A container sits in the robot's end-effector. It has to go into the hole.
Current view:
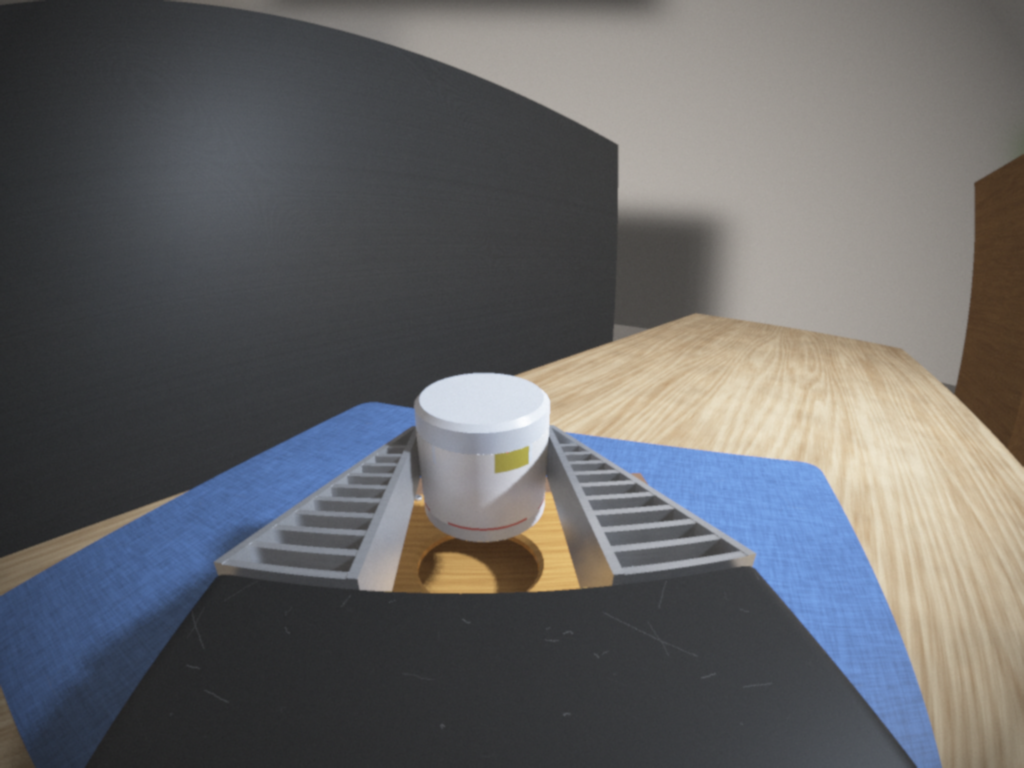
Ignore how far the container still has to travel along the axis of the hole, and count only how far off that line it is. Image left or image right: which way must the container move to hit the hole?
Image left

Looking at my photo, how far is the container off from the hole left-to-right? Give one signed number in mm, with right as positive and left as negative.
+3.4 mm

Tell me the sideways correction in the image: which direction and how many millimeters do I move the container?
Left, 3.4 mm

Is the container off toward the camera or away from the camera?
away from the camera

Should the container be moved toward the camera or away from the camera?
toward the camera

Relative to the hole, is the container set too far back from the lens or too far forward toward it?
Too far back from the lens, 11.1 mm.

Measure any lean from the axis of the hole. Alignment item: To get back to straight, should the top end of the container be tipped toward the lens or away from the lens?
The top end should be tipped 5.5° away from the lens.

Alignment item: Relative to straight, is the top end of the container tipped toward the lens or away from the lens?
The top end is tipped 5.5° toward the lens.

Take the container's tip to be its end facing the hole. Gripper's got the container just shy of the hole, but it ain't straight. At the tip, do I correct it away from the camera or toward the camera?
Toward
